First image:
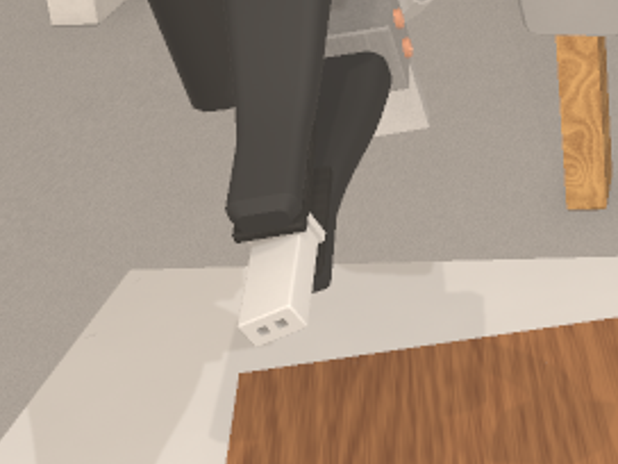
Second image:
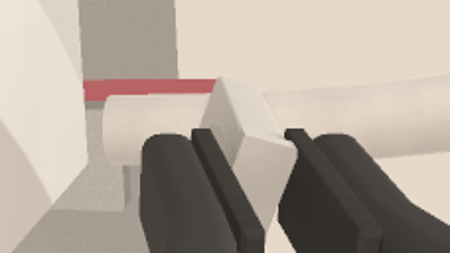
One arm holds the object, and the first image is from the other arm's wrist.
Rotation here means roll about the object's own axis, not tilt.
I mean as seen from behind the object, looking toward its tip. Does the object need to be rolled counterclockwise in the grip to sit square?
Yes
